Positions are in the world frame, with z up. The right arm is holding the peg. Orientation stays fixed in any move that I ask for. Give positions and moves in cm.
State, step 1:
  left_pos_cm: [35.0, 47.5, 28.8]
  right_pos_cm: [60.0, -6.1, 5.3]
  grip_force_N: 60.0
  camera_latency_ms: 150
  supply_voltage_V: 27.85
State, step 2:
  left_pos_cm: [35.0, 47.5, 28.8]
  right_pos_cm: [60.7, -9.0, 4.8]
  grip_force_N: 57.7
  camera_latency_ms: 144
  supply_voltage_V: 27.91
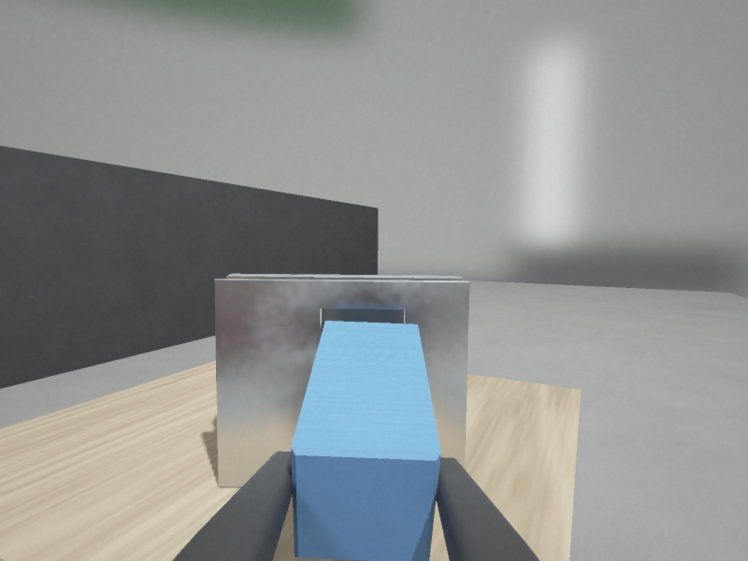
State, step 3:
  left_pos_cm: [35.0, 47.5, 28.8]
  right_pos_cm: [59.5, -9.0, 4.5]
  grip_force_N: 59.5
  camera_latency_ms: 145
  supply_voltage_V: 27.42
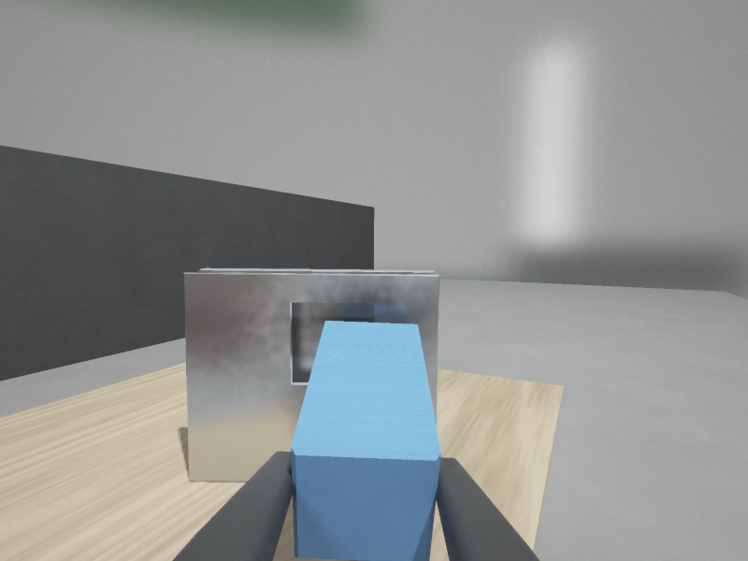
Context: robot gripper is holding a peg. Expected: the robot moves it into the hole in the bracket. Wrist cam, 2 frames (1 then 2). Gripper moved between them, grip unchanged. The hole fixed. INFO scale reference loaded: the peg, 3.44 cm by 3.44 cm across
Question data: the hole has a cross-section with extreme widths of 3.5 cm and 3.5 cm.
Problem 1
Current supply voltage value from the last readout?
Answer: 27.42 V
